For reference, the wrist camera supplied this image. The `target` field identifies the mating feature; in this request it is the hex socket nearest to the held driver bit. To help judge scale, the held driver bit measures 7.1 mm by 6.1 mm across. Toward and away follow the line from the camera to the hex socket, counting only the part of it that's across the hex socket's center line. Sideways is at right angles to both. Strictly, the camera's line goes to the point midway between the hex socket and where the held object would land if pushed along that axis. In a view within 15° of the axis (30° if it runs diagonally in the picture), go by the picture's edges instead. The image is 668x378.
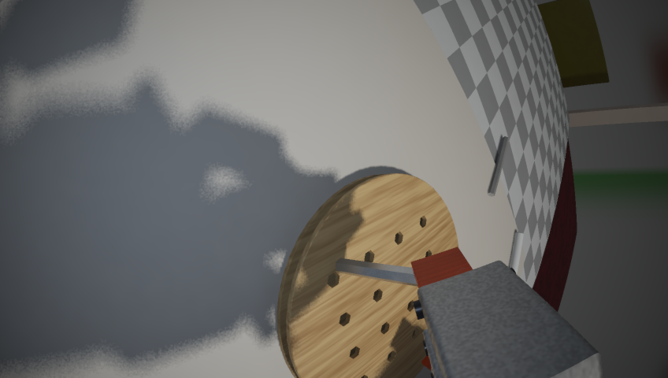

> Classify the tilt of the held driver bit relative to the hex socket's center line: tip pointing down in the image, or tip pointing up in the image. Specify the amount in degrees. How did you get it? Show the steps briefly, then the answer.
Tip at (339, 265)
30 mm back along its center line: (393, 273)
If it were straight, that would be at (388, 278)
The difference has a component of 6.3 px up in the image
At about 2.53 px/mm, that's 6.3 / 2.53 = 2.5 mm
Its back end leans asin(2.5 / 30) = 5° that way, so its tip points down in the image
=> down, 5 degrees
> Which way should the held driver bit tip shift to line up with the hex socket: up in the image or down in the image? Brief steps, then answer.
Tip at (339, 265), hex socket at (333, 280)
Gap along the axis ≈ 0.5 mm
Pushed straight in, it lands at (339, 265)
Its miss has a component of 15.8 px up in the image
Scale that way ≈ 2.16 px/mm
Offset = 15.8 / 2.16 = 7.3 mm
=> down
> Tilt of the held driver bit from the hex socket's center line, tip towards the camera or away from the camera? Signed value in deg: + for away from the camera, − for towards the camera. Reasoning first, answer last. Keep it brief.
If it were straight, the held driver bit would be seen about 41° from end-on
It's seen about 46° from end-on
Its back end leans 46 - 41 = 5° away from the camera, so its tip points towards the camera
=> -5
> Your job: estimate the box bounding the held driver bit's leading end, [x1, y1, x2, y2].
[335, 259, 343, 271]
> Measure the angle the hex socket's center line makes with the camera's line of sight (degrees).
41 degrees
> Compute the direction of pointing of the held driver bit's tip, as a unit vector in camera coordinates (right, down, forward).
[-0.70, 0.05, 0.72]
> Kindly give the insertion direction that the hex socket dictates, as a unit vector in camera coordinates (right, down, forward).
[-0.62, 0.00, 0.78]
